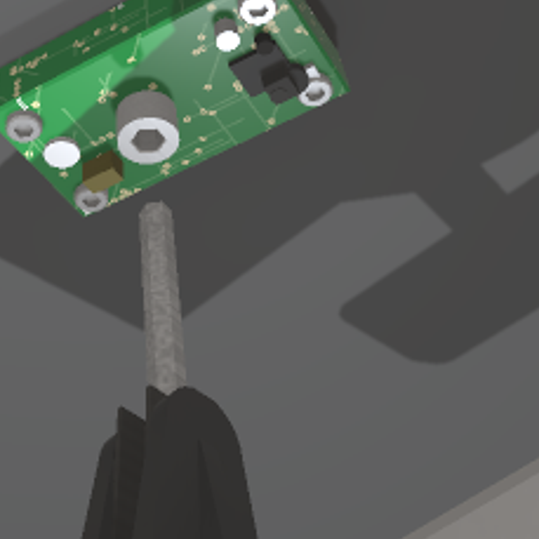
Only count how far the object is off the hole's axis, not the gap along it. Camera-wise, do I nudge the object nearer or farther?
farther

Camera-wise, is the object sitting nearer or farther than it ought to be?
nearer

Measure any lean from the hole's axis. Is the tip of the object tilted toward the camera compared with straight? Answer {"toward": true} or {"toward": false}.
{"toward": false}
